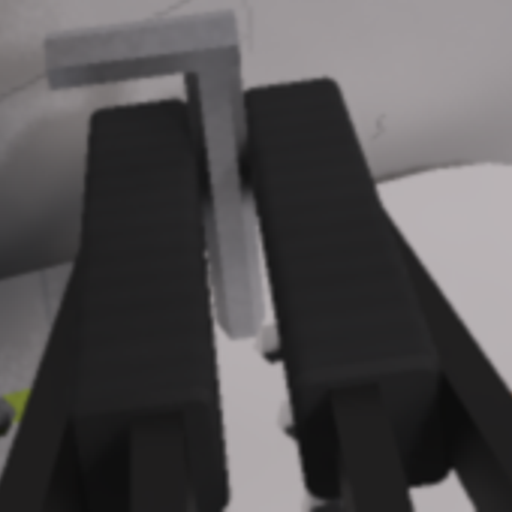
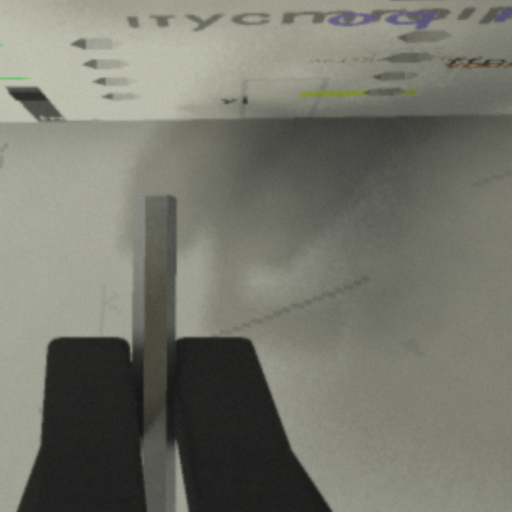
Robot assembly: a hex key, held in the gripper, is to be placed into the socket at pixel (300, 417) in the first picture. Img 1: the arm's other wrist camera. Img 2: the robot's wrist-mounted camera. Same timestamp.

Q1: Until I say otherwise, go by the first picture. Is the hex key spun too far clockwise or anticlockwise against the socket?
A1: clockwise
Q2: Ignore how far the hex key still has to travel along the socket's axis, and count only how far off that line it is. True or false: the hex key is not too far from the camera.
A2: False
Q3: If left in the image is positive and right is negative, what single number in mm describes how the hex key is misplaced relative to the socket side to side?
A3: +4.2 mm
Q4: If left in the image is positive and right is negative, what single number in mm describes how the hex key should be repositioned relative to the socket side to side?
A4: -4.2 mm
